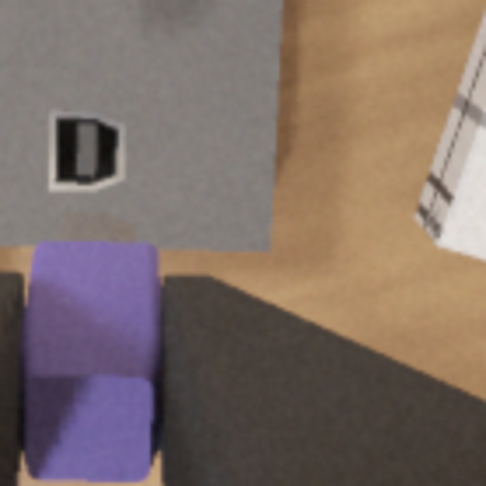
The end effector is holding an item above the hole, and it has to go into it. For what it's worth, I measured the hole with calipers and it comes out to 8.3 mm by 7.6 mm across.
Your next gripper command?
Swing the item's back end 6° up in the image, pivoting on its leading end. Shift the item 1 mm left and 4 mm up in the image. Then guide it straight in.
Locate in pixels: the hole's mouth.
(86, 151)
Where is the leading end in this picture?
(98, 248)
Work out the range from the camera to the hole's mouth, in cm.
18.8 cm
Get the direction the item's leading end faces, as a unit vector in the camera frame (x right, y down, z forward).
[0.02, -0.28, 0.96]
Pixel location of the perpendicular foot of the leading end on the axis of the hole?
(84, 210)
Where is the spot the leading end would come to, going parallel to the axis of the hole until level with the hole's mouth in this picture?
(98, 183)
